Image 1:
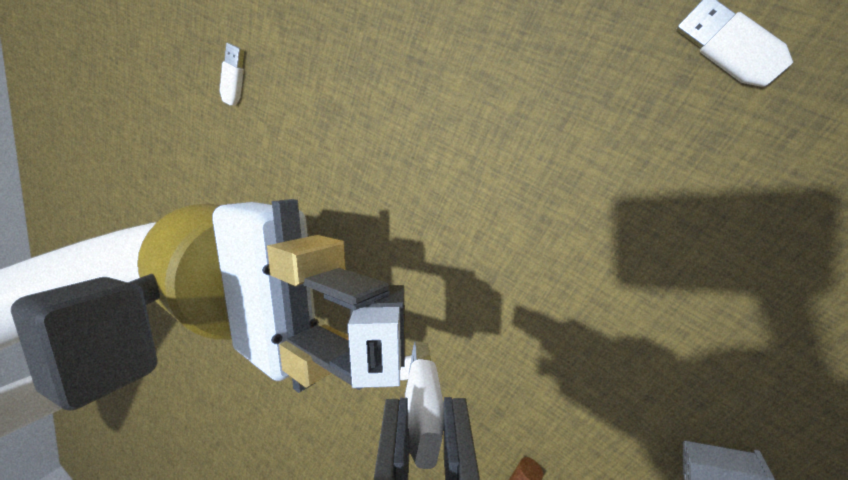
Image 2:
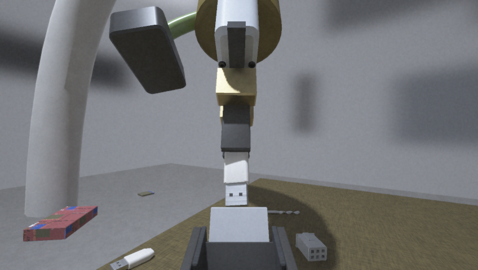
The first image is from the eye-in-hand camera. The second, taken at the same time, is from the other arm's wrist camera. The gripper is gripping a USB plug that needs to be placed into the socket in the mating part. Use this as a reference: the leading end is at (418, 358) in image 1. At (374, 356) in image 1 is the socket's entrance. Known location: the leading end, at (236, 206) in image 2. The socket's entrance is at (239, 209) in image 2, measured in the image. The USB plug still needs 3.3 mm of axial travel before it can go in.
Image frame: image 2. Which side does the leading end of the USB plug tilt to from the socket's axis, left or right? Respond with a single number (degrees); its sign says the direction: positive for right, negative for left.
1
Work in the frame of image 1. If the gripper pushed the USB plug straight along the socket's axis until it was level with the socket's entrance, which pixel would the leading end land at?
(417, 352)
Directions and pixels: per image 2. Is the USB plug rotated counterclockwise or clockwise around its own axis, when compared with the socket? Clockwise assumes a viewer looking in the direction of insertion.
clockwise
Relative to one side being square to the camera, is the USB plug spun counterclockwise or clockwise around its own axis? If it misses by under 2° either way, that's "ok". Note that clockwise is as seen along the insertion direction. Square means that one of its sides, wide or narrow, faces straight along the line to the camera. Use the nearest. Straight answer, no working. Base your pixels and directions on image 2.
clockwise
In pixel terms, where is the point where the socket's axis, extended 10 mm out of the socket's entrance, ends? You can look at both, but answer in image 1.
(371, 375)
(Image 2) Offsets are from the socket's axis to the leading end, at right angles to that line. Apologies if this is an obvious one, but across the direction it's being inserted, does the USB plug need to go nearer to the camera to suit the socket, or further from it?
nearer
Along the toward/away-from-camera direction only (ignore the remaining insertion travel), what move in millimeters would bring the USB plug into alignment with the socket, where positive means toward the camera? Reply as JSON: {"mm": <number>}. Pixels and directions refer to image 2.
{"mm": 15}
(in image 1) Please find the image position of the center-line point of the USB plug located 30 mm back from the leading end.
(425, 426)
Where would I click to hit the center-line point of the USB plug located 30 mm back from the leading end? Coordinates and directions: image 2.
(236, 155)
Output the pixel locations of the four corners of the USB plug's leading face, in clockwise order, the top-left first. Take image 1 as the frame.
(414, 340), (428, 342), (421, 375), (408, 373)
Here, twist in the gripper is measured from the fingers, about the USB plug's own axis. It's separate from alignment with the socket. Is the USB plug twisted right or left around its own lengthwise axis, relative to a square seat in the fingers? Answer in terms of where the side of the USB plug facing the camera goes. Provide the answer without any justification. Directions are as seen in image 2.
left
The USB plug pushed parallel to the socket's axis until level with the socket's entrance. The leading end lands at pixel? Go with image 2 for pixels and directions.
(236, 213)
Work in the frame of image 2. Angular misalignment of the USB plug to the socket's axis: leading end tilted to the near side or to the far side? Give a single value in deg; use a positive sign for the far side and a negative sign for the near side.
-2
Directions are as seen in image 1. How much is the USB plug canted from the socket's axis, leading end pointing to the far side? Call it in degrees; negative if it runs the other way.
1
